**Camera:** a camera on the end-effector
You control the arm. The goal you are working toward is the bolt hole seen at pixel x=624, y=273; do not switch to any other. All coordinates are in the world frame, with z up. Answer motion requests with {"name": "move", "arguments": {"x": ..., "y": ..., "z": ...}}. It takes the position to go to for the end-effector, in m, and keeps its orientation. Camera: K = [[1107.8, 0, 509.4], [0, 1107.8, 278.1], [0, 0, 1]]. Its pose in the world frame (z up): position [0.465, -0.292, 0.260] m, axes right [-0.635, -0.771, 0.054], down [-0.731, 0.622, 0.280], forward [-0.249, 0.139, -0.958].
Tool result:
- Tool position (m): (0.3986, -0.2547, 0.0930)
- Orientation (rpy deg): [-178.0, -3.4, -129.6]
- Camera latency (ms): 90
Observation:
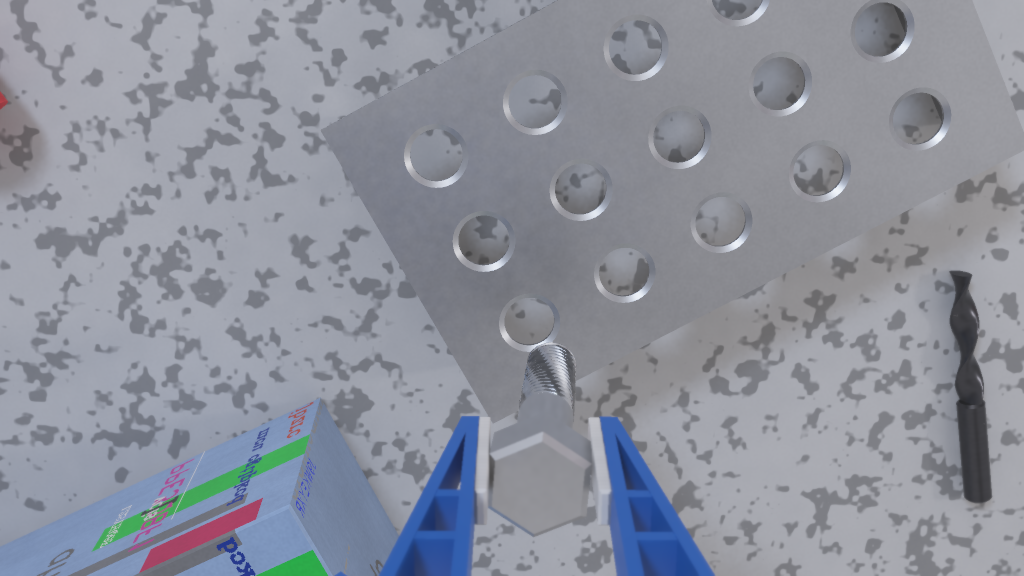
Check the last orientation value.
[-178.0, -3.4, -129.6]
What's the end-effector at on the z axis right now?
0.0930 m
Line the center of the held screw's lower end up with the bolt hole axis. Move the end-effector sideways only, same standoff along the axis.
{"name": "move", "arguments": {"x": 0.3954, "y": -0.2757, "z": 0.0930}}
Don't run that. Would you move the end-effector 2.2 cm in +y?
{"name": "move", "arguments": {"x": 0.3986, "y": -0.2327, "z": 0.0930}}
